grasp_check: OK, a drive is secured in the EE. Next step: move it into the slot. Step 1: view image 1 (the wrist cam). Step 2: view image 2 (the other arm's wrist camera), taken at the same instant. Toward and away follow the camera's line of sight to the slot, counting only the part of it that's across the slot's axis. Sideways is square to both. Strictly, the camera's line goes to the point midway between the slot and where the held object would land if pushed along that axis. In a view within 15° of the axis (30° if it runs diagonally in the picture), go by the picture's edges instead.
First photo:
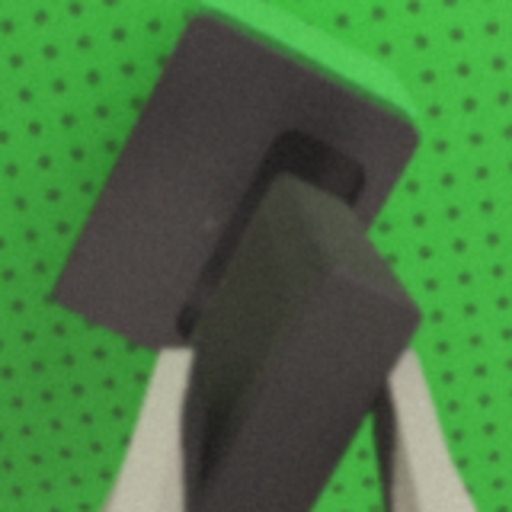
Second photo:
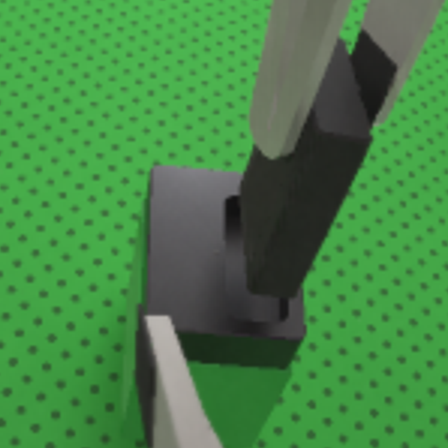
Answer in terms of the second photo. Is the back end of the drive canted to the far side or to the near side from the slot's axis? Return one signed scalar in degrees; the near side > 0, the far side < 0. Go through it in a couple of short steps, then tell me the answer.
If it were straight, the drive would be seen about 39° from end-on
It's seen about 45° from end-on
Its back end leans 45 - 39 = 6° to the far side, so its leading end points to the near side
Answer: -6

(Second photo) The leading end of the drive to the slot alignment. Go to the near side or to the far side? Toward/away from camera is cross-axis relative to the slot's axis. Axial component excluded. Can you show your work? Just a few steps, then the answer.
The second photo: leading end at [266, 241], slot at [255, 256]
The first photo: leading end at [259, 292], slot at [268, 253]
Let g be the gap along the axis, d the offset away from the second photo's camera, and s the offset to the right in the second photo
s ≈ 1.4 mm
In the second photo it looks 5.2 mm out along the axis: 0.61 g + 0.79 d = 5.2
In the first photo it looks 7.1 mm out along the axis: 0.3 g - 0.68 d + 0.67 s = 7.1
Solving: g = 12.9 mm, d = -3.4 mm
Answer: Far side

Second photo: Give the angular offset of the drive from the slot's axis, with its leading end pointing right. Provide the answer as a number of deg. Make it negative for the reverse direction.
-2

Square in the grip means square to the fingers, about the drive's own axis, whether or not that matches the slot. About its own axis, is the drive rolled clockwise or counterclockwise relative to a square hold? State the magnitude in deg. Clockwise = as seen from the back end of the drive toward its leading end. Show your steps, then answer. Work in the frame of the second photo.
Across its leading end, its midline runs from [244, 238] to [287, 244]
Square in the fingers, that would run from [247, 246] to [283, 236]
So it's rolled about 28° clockwise
Answer: Clockwise, 28°
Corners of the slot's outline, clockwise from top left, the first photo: [283, 120], [375, 170], [255, 376], [167, 333]
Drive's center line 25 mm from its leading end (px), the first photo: [272, 338]
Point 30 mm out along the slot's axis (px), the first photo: [266, 308]
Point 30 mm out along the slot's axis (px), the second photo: [277, 195]
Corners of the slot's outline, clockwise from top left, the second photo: [223, 194], [280, 200], [290, 324], [226, 318]
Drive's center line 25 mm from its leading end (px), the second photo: [290, 182]
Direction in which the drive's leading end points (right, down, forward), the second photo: [-0.10, 0.59, 0.80]
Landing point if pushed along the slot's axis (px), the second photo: [256, 266]
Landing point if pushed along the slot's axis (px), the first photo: [260, 270]
